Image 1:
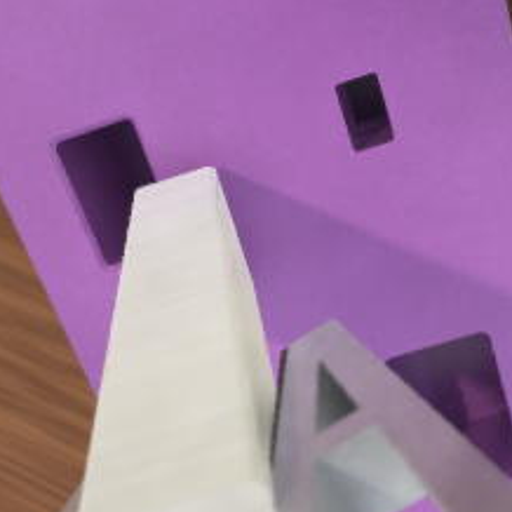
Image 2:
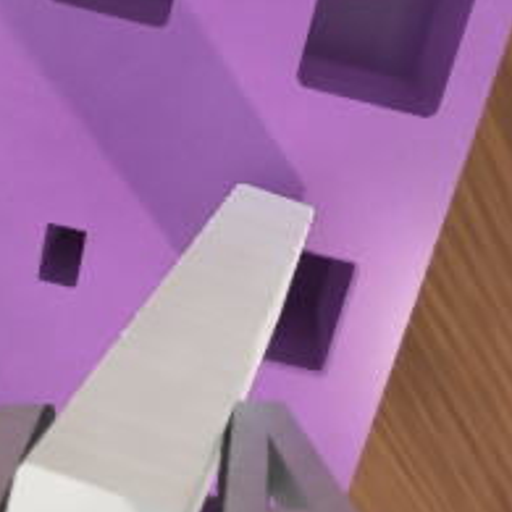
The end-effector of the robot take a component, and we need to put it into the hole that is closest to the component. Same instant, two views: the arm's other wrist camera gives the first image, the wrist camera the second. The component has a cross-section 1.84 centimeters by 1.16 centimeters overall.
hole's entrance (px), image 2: [301, 312]
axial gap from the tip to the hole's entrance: 3 mm
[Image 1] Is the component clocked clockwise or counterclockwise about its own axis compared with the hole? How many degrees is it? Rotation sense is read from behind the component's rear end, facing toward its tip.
clockwise, 3°
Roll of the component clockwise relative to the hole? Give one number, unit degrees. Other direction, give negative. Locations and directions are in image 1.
3
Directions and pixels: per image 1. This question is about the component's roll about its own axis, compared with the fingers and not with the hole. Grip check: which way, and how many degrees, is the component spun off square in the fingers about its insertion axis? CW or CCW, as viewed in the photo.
CW 19°
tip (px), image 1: [195, 240]
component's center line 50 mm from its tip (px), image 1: [203, 380]
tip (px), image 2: [257, 254]
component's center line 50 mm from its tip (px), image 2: [184, 387]
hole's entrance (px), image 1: [117, 196]
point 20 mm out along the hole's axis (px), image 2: [305, 373]
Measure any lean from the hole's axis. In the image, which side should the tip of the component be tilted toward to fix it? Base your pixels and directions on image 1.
Right
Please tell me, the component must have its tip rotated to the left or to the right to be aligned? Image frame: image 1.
To the right.
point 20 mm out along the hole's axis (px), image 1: [81, 234]
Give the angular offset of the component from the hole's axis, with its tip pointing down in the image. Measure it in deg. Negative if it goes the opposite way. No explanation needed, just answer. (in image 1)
0
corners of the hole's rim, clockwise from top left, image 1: [51, 145], [129, 117], [180, 245], [106, 269]
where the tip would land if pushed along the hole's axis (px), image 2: [257, 246]
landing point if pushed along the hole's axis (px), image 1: [199, 234]
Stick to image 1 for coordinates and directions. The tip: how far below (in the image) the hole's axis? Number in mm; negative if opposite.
5
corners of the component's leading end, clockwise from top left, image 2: [237, 181], [315, 208], [275, 324], [201, 299]
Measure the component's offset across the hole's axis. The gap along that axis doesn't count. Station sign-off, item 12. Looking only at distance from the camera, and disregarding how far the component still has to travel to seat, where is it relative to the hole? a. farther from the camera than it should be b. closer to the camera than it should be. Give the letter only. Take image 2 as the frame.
b
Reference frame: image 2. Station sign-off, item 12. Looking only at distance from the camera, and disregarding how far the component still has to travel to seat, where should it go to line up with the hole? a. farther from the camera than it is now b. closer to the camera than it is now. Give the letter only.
a
